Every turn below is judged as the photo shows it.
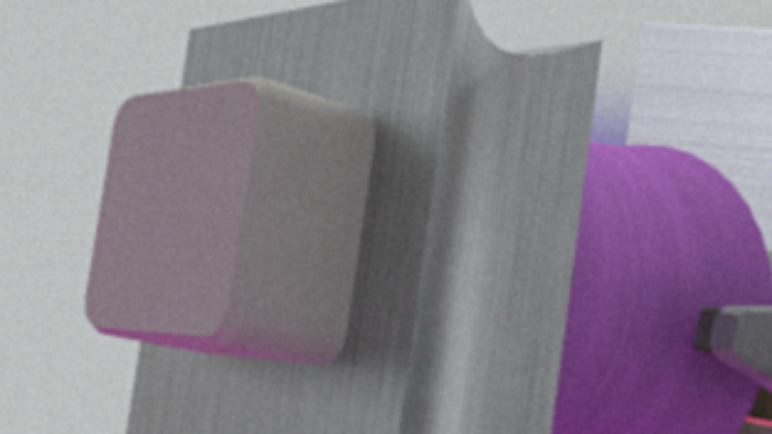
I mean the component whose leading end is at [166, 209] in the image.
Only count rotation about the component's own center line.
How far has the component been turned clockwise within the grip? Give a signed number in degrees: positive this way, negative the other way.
-4
